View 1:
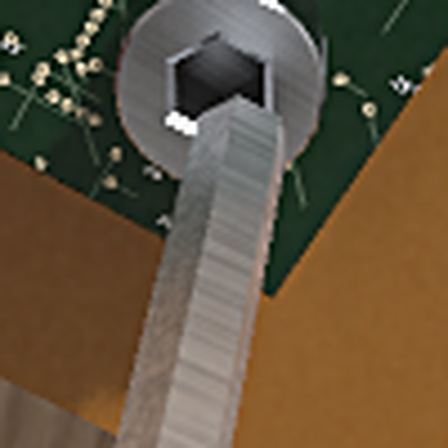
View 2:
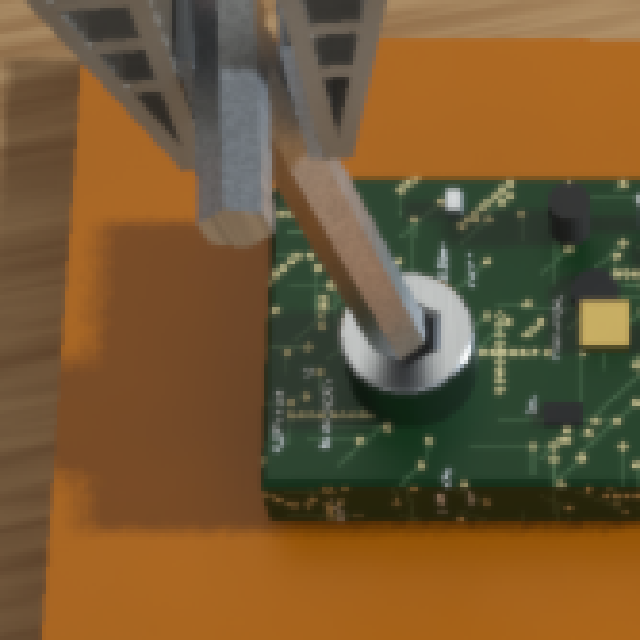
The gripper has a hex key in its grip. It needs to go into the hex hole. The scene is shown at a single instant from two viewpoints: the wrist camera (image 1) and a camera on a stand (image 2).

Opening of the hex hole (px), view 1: (219, 92)
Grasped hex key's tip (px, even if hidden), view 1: (242, 135)
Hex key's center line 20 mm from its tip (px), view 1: (213, 266)
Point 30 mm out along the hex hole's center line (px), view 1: (205, 244)
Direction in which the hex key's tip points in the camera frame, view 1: [0.13, -0.77, 0.62]
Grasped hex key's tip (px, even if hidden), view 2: (399, 334)
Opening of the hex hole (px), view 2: (406, 331)
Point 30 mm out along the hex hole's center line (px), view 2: (388, 231)
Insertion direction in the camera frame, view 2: [-0.02, 0.32, 0.95]
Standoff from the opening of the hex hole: 4.9 mm
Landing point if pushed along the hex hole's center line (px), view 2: (401, 349)
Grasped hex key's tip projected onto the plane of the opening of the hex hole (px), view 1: (244, 113)
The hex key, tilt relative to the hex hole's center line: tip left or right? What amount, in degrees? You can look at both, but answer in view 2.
10° right
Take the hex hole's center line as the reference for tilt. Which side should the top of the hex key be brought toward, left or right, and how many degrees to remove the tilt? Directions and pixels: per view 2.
Right, 10°
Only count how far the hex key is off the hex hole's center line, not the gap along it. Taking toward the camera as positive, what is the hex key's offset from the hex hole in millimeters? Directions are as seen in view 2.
3.0 mm
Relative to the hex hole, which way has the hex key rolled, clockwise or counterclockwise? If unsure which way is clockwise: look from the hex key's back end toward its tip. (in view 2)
Counterclockwise
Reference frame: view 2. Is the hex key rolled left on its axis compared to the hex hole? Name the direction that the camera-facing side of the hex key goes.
No
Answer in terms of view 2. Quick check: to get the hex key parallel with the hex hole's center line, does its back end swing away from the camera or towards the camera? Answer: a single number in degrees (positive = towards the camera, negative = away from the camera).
+2
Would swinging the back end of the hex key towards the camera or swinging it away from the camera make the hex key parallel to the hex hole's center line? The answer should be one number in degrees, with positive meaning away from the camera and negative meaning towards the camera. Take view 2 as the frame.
-2
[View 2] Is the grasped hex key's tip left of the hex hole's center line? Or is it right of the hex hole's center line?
Left
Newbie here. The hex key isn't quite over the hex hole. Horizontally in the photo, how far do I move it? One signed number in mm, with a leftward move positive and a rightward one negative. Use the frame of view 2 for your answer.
-1.1 mm
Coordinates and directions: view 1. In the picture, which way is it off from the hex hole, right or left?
right
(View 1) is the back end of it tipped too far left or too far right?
left
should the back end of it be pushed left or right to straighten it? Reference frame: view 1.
right
